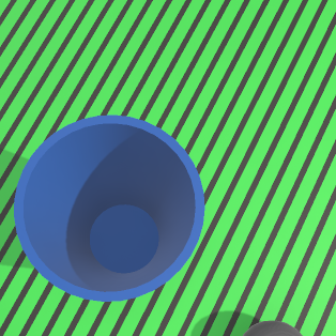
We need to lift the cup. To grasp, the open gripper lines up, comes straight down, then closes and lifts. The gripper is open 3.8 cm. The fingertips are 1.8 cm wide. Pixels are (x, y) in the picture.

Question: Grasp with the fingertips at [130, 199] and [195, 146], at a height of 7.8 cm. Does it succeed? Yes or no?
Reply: Yes
